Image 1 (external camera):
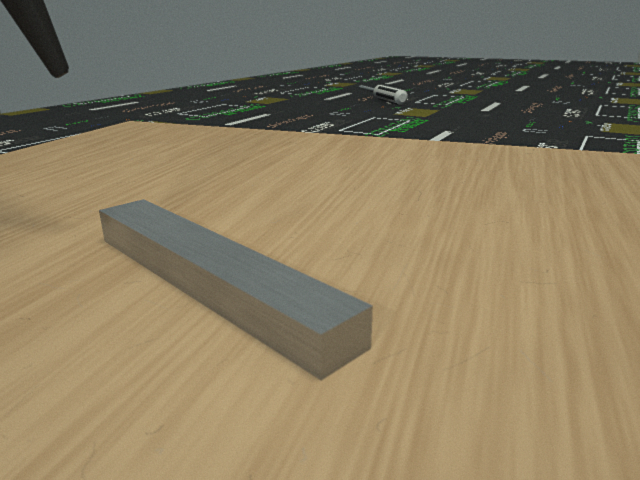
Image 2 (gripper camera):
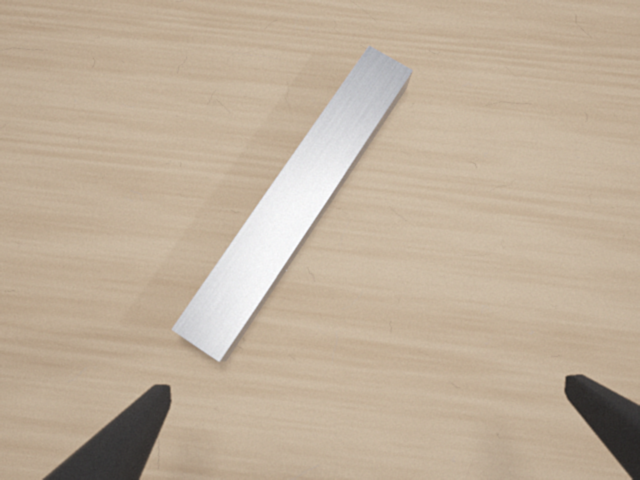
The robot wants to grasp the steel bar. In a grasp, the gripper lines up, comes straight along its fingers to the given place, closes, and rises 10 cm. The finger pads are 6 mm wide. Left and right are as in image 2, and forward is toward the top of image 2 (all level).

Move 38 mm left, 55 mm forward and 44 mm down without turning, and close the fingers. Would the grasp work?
No

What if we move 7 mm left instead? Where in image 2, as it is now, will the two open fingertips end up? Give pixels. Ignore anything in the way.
[137, 393] and [531, 384]

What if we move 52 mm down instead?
[214, 384] and [490, 378]

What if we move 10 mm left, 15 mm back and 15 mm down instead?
[142, 456] and [502, 447]

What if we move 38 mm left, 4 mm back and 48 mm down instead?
[89, 399] and [374, 392]

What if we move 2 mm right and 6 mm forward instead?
[182, 367] and [571, 358]

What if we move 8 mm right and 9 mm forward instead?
[211, 353] and [596, 344]

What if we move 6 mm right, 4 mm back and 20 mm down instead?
[214, 406] and [554, 398]

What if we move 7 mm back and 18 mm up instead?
[142, 439] and [612, 428]
